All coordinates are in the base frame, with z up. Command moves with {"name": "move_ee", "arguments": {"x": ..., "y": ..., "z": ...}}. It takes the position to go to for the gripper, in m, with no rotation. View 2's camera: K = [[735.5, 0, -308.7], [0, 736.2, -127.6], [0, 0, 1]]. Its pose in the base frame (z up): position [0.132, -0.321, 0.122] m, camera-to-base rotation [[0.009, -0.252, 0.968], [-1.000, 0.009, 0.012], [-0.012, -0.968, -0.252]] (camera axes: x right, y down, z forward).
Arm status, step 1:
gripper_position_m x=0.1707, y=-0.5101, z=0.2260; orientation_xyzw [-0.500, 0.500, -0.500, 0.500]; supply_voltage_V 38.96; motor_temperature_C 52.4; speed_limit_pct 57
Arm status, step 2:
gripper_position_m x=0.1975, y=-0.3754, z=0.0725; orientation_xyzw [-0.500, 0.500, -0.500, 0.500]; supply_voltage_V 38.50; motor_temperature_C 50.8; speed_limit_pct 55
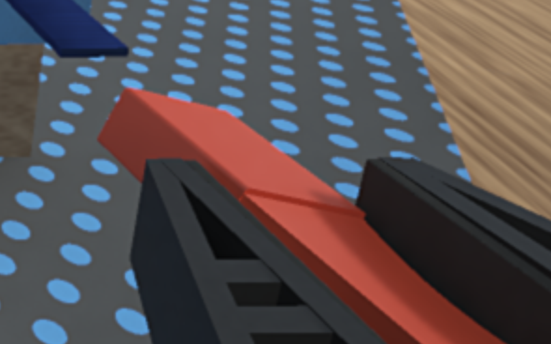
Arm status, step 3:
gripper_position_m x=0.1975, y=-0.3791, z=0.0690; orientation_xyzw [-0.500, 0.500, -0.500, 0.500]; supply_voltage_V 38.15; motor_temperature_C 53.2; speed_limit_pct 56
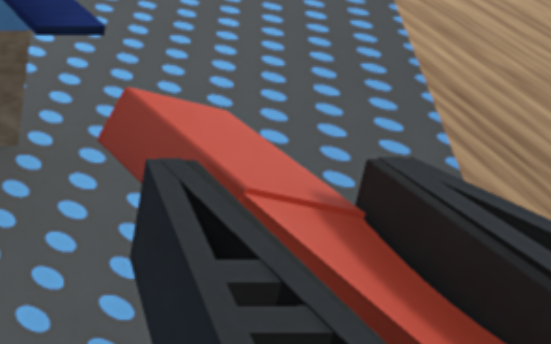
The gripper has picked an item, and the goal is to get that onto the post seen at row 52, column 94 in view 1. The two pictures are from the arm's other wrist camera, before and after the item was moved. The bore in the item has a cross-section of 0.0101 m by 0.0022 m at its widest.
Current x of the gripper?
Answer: 0.1975
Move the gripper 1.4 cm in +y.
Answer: {"name": "move_ee", "arguments": {"x": 0.1975, "y": -0.3651, "z": 0.0690}}
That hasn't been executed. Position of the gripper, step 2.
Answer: x=0.1975, y=-0.3754, z=0.0725
